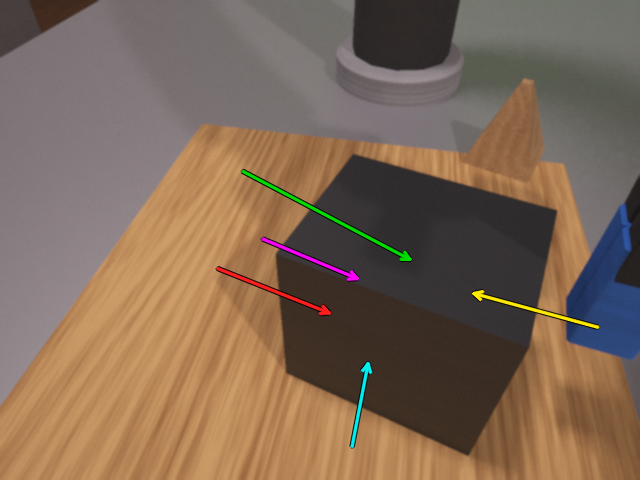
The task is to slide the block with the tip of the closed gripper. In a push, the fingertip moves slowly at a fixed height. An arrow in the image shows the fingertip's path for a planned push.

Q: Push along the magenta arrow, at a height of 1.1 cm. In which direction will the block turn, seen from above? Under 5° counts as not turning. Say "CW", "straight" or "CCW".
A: CW

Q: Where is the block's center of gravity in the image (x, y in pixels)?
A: (408, 299)
